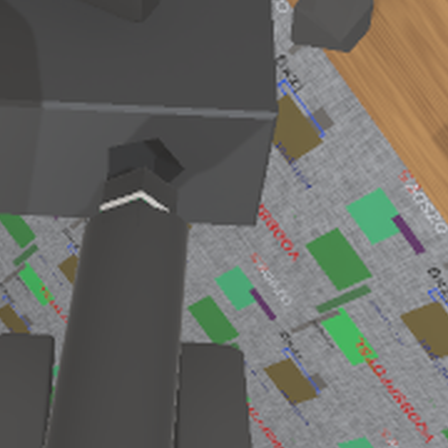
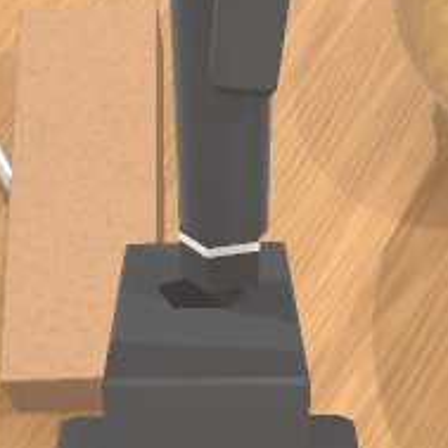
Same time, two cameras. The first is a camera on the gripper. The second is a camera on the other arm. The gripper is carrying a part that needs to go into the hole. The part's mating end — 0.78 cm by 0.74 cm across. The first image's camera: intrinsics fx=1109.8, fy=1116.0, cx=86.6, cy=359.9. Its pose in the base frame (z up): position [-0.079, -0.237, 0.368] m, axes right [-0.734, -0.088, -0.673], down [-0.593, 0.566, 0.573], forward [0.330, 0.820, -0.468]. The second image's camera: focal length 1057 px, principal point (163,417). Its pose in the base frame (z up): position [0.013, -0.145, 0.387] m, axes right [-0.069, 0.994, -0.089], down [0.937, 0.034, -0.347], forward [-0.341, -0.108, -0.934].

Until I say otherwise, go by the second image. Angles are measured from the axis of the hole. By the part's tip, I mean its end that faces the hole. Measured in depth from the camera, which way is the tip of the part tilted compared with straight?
Away from the camera
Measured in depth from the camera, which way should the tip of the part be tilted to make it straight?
Toward the camera
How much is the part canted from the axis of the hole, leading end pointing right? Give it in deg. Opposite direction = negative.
1
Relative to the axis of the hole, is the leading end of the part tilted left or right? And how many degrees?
Right, 1 degree
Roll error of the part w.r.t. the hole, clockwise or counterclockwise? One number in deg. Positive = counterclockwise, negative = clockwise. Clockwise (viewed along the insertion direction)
15
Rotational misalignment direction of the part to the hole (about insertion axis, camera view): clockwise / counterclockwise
counterclockwise
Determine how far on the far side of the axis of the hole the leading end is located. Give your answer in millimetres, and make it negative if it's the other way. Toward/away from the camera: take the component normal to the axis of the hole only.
0.0
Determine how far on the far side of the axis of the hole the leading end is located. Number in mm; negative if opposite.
0.0
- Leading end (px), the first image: (140,193)
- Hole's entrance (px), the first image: (142,167)
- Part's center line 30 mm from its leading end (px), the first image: (109,432)
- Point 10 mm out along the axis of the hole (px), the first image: (139,239)
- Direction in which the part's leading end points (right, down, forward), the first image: [0.12, -0.81, 0.58]
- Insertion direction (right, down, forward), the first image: [0.06, -0.82, 0.57]
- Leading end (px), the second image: (223,275)
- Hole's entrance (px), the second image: (201,291)
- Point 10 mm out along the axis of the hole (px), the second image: (200,189)
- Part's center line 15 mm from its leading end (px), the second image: (222,118)
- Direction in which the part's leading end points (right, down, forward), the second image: [0.04, 0.83, 0.56]
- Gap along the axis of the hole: 1.7 mm
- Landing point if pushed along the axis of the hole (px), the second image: (223,291)
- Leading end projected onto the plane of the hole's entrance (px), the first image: (141,181)
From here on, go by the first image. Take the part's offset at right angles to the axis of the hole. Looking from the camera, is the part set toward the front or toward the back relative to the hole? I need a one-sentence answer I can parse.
It is set toward the back.
